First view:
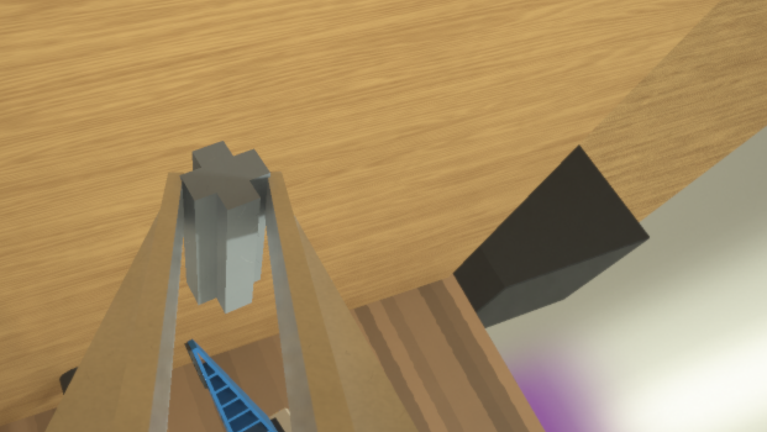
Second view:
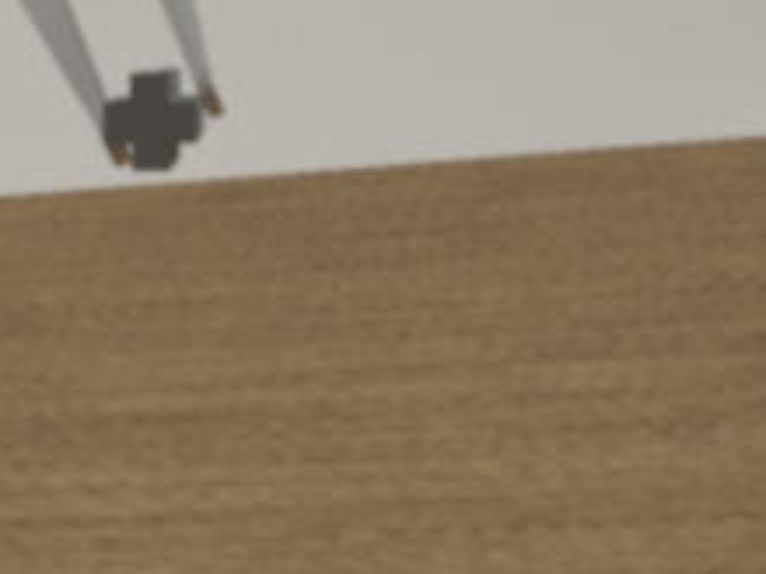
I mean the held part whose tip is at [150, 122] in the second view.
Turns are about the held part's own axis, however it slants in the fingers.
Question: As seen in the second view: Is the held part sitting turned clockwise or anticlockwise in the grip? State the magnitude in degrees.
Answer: 25° clockwise
